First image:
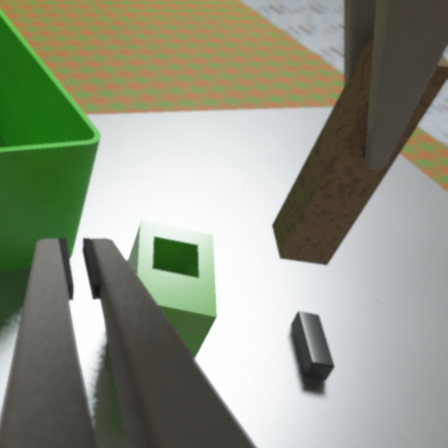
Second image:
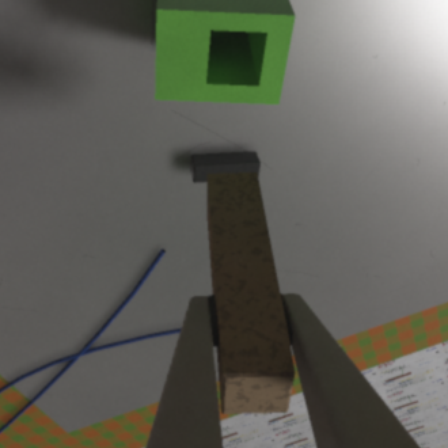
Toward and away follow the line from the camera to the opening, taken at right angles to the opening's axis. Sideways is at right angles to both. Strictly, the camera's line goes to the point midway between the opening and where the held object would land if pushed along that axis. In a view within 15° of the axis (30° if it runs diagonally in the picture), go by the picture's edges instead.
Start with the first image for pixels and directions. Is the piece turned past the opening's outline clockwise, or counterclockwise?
counterclockwise
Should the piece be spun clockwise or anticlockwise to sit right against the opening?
clockwise
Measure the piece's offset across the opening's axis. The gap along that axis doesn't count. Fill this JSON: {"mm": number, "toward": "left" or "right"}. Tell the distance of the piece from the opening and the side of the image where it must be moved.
{"mm": 36.3, "toward": "left"}
